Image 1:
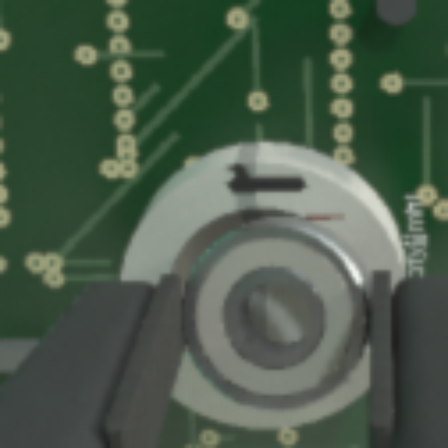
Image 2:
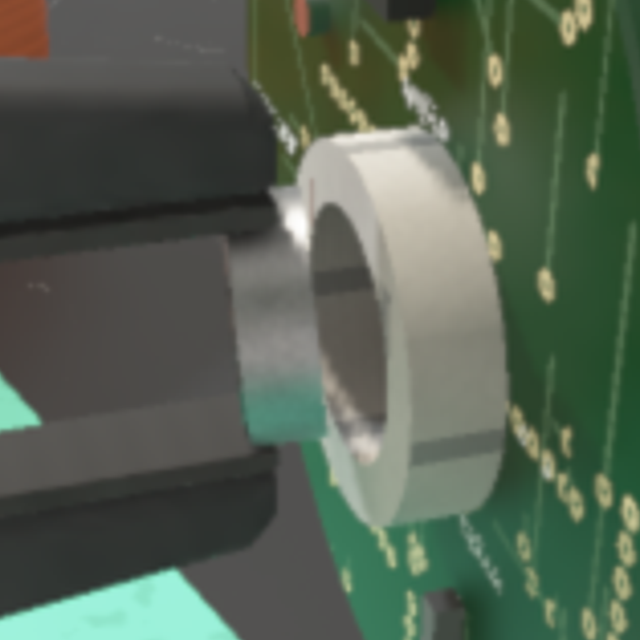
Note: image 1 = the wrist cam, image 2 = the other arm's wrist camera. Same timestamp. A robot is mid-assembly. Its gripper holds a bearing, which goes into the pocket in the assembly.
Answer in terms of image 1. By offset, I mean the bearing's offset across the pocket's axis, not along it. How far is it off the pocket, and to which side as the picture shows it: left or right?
1.9 mm to the right
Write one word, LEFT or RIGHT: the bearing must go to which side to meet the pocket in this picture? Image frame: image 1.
LEFT
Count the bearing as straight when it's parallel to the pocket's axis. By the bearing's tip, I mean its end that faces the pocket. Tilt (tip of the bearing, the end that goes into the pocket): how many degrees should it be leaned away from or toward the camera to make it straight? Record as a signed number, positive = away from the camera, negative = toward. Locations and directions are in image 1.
-12°
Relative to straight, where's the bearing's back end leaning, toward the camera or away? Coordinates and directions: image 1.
It's leaning toward the camera.
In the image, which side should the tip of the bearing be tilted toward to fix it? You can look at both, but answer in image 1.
Left
